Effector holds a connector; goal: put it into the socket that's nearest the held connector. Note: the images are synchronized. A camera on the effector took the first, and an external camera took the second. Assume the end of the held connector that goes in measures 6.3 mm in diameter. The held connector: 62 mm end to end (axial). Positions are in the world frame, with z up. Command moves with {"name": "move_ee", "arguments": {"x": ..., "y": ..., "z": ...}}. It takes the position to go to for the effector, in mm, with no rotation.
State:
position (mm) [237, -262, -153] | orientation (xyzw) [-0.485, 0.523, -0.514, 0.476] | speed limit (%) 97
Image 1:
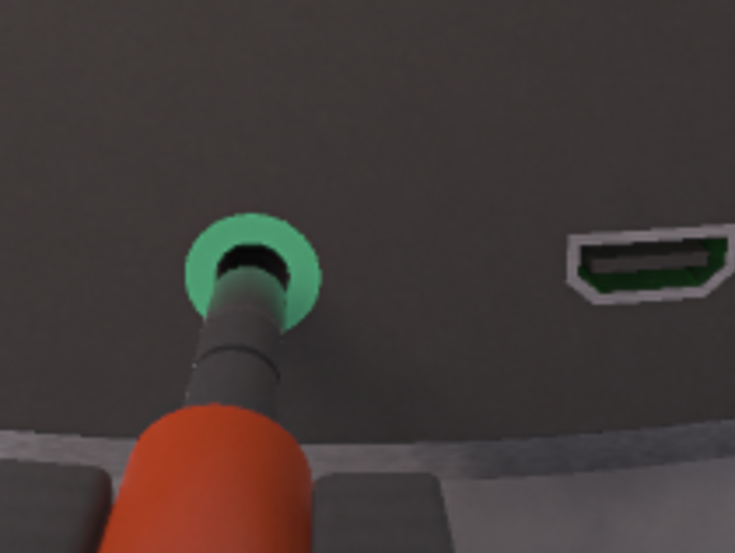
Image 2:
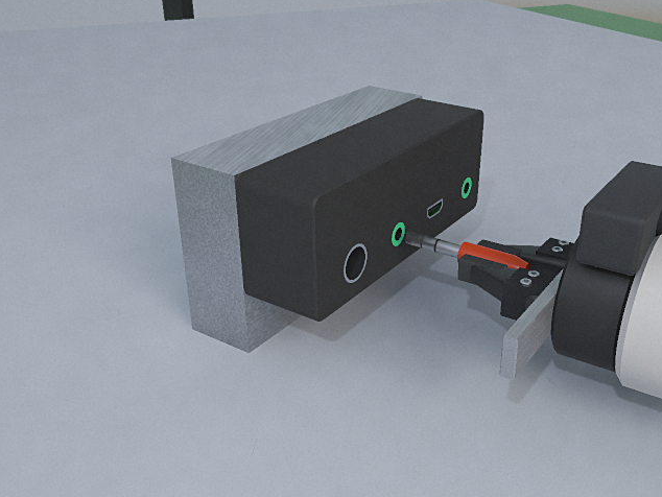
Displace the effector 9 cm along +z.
{"name": "move_ee", "arguments": {"x": 237, "y": -262, "z": -63}}
